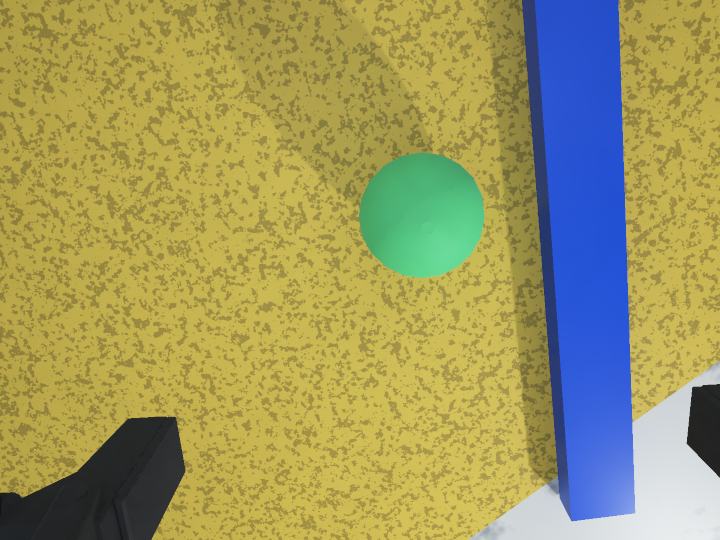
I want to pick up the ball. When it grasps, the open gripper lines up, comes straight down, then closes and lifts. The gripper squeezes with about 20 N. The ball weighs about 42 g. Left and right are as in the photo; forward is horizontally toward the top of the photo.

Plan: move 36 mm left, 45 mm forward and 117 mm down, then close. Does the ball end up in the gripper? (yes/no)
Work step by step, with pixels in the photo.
Open fingertips: (175, 177) and (449, 158)
Their height above the table: 28 mm
Way in: a finger hits the ball at (456, 177).
Answer: no

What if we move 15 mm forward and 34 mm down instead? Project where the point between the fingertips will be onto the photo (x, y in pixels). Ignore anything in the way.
(419, 312)

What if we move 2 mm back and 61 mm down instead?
(409, 333)

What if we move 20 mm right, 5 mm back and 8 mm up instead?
(531, 473)

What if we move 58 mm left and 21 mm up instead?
(126, 489)

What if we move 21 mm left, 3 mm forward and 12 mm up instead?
(333, 447)

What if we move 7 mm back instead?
(430, 456)

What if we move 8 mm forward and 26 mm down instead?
(421, 345)
